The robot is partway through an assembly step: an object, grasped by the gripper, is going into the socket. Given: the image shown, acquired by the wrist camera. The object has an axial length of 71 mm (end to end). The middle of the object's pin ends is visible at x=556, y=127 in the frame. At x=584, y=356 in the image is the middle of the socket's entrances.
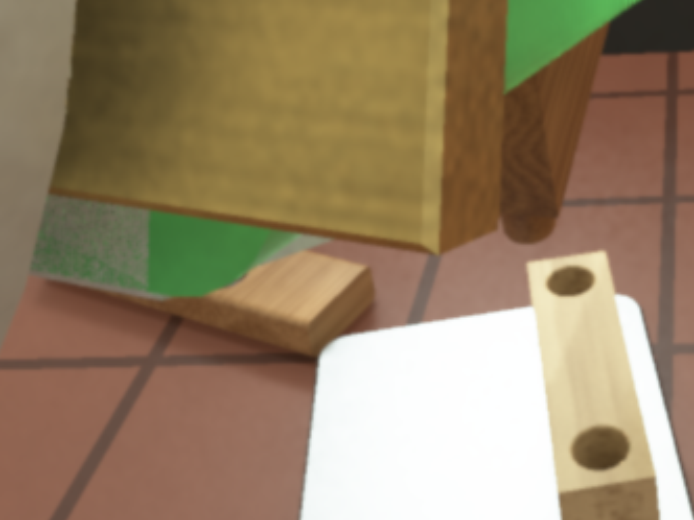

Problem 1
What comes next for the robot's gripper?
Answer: Swing the object's rear end 17 deg further from the camera, pivoting on its bottom. Turn it 19 deg anticlockwise, as seen from its rear end. Move the object 17.6 mm nearer to the camera. Then slide it straight in.
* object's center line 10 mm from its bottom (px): x=550, y=85
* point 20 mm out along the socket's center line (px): x=573, y=257
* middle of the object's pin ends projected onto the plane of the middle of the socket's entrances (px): x=575, y=291
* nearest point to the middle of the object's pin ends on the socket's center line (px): x=564, y=182
